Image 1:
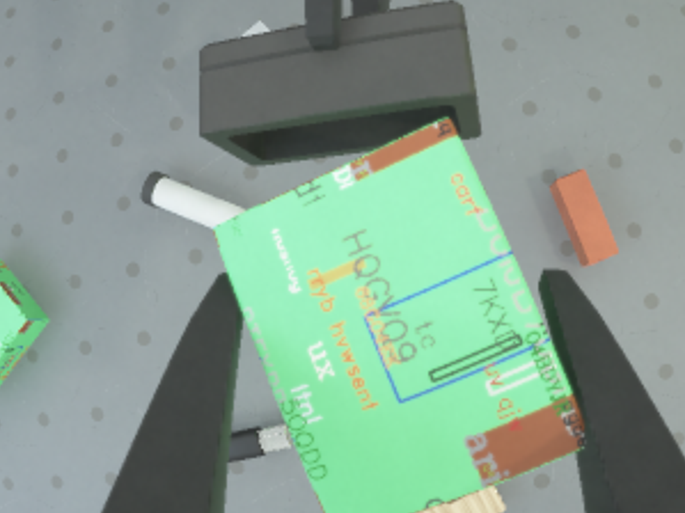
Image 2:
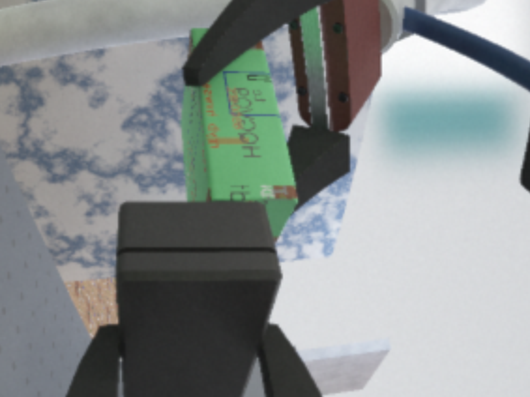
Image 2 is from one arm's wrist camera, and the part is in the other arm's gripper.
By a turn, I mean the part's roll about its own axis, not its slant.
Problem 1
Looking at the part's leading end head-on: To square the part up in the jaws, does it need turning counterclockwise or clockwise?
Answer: Counterclockwise

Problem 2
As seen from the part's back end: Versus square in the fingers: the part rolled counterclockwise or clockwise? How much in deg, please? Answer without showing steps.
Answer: 15.6° counterclockwise
